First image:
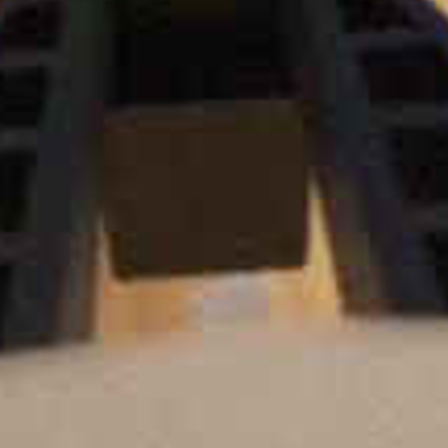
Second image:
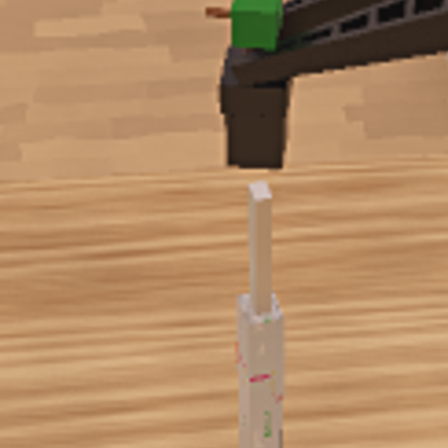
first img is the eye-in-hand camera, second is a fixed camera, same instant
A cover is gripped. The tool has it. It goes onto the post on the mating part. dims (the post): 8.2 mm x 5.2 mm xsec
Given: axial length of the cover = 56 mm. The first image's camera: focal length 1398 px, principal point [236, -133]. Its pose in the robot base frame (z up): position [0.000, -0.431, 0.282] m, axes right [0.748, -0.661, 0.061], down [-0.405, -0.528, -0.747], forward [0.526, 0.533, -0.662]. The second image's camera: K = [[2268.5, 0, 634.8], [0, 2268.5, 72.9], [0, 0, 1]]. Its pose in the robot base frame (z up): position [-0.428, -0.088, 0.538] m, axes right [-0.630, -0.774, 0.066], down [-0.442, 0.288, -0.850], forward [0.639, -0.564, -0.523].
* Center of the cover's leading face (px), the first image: [206, 204]
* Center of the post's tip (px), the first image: [231, 297]
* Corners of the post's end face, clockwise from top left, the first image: [187, 292], [254, 263], [275, 302], [206, 331]
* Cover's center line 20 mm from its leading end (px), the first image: [200, 81]
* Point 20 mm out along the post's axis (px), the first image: [228, 194]
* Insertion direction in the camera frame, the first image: [0.01, 0.73, 0.69]
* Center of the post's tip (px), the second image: [260, 190]
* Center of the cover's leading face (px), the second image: [257, 148]
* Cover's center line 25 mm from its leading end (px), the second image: [257, 80]
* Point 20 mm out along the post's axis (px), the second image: [260, 137]
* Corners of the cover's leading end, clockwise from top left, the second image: [233, 126], [289, 130], [282, 171], [224, 167]
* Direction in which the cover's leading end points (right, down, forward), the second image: [-0.10, 0.81, 0.58]
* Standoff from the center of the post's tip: 17.6 mm
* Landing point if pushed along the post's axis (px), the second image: [257, 195]
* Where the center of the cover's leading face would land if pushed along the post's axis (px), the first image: [210, 293]

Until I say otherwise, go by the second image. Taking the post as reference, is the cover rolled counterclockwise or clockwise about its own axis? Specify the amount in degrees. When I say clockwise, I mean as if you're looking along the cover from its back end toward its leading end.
21° clockwise

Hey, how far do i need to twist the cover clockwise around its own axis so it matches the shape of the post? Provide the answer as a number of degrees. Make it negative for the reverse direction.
-21

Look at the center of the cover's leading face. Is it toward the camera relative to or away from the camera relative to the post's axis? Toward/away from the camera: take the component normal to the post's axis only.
Toward

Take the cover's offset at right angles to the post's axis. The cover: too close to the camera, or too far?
Too close

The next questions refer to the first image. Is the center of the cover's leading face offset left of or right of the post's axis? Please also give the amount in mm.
2.3 mm left
